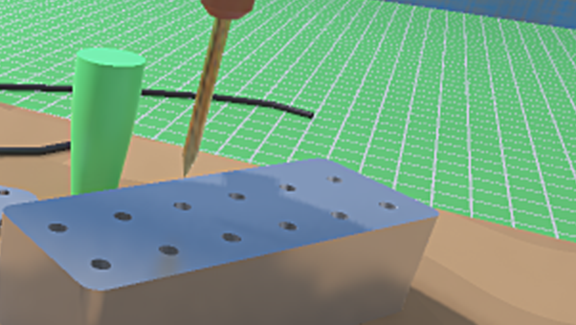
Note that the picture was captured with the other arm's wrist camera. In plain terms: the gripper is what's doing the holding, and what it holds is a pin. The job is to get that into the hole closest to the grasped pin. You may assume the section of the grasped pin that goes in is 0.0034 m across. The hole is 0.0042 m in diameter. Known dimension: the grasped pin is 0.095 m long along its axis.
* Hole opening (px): [182, 206]
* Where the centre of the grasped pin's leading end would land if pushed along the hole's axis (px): [178, 208]
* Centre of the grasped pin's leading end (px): [184, 176]
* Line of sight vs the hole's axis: 67 degrees

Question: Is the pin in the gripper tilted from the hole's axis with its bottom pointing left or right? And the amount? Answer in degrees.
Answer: Left, 2 degrees

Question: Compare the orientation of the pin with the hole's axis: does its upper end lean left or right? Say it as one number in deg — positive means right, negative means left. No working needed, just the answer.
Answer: 2

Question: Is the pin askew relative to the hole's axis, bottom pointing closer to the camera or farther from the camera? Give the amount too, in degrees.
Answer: Farther, 2 degrees

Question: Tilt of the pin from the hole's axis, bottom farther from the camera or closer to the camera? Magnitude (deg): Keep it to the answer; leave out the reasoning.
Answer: Farther, 2 degrees

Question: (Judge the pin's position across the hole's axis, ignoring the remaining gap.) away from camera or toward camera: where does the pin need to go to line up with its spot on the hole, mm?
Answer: away from camera, 1.9 mm

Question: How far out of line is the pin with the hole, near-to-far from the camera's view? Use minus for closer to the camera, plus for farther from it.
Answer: -1.9 mm
